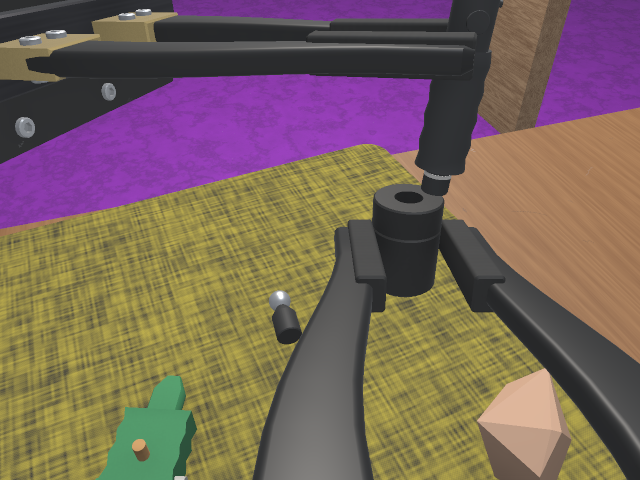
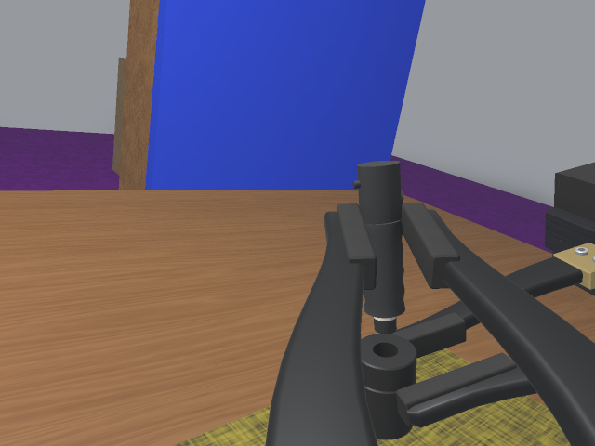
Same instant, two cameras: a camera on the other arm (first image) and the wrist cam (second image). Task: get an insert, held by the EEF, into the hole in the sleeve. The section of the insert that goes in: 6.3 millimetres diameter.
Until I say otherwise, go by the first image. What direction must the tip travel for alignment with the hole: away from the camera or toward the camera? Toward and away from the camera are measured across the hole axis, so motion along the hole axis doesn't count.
Away

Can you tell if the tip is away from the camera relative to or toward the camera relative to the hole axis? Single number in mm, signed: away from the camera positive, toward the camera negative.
-1

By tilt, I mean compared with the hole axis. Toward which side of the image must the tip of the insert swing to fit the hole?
Right

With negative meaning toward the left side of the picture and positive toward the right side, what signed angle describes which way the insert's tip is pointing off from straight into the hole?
-6°

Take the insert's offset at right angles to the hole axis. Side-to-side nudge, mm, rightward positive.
-6 mm

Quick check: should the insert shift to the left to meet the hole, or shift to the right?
It should shift to the left.

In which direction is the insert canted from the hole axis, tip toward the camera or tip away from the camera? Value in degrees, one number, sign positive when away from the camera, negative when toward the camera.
-2

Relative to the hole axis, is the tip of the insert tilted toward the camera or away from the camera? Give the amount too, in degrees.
Toward, 2 degrees
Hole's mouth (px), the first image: [408, 197]
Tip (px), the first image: [433, 190]
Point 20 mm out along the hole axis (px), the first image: [416, 116]
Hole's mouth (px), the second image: [385, 349]
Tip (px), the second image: [385, 329]
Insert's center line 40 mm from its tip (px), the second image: [379, 191]
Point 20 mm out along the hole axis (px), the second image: [387, 284]
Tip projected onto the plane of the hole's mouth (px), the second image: [385, 337]
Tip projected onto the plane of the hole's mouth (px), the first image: [432, 201]
